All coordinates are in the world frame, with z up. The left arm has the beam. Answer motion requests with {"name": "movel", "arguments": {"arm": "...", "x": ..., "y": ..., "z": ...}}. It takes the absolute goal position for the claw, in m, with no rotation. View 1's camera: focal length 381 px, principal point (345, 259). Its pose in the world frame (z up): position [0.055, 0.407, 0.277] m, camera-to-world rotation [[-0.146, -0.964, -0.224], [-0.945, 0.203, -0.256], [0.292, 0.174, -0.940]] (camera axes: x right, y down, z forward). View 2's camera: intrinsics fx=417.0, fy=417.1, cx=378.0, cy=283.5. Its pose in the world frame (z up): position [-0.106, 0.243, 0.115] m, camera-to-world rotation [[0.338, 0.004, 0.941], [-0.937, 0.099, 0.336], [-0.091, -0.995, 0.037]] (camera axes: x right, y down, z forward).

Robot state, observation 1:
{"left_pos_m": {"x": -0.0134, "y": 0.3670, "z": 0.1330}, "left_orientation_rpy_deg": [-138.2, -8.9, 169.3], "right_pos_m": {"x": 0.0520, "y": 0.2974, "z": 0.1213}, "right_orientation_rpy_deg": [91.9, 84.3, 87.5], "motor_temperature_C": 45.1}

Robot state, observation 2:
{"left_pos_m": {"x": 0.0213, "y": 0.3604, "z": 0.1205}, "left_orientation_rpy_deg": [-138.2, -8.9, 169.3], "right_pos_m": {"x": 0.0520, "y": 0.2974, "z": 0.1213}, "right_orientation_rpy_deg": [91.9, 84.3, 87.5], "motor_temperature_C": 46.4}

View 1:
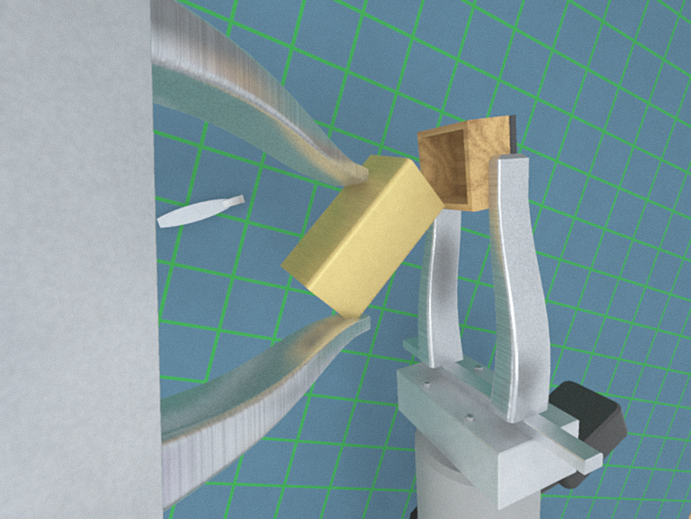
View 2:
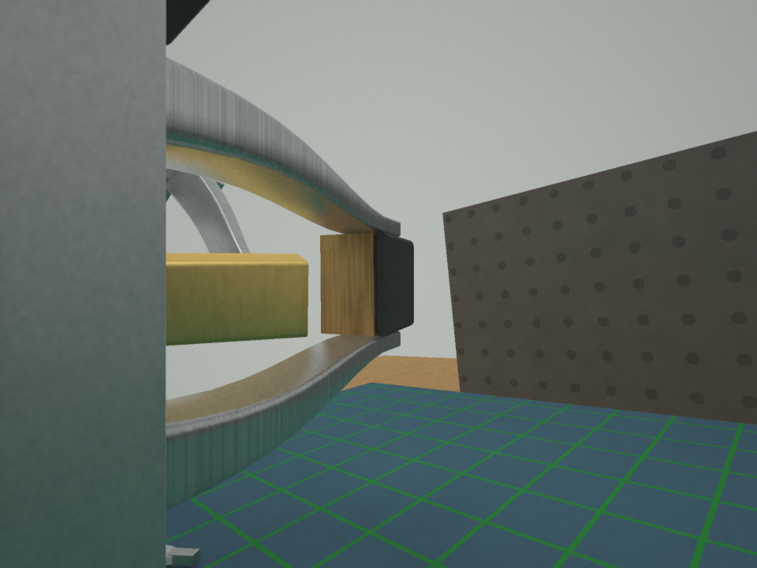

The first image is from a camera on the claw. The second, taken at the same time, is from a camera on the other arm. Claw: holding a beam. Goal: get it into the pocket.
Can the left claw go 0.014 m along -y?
{"name": "movel", "arguments": {"arm": "left", "x": 0.0213, "y": 0.3464, "z": 0.1205}}

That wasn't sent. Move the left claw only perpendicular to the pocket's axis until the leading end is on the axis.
{"name": "movel", "arguments": {"arm": "left", "x": 0.0237, "y": 0.3600, "z": 0.1243}}
